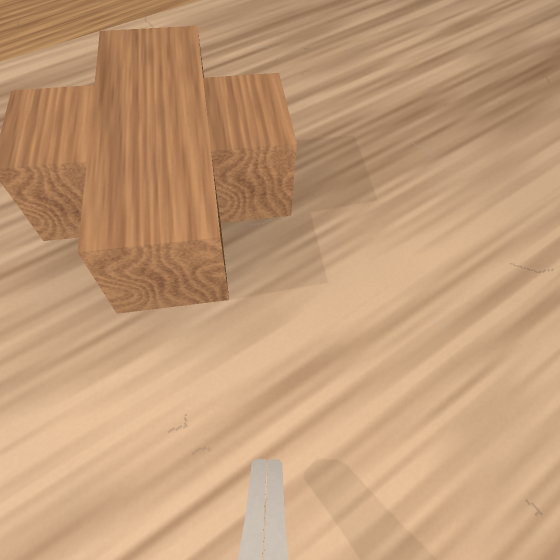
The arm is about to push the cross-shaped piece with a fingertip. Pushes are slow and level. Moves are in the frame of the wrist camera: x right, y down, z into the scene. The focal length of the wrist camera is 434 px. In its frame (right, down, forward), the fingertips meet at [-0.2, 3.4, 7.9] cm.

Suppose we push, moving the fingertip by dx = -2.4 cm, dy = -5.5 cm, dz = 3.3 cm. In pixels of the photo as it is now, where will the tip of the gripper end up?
[175, 196]

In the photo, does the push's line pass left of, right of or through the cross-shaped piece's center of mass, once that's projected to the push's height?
Through it

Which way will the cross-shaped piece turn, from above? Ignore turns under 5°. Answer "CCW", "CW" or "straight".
straight

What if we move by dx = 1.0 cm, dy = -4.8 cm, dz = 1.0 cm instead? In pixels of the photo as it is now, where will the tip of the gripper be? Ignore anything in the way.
[317, 211]

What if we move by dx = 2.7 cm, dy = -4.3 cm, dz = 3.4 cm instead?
[375, 244]
